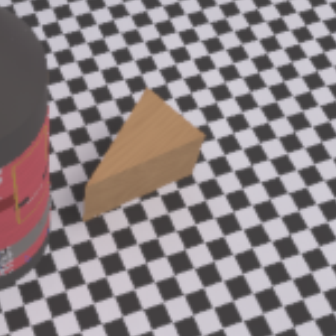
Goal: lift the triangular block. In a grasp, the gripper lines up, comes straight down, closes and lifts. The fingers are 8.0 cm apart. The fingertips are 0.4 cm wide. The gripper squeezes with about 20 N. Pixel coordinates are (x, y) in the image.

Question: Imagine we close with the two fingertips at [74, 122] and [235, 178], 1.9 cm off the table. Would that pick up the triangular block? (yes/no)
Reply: yes
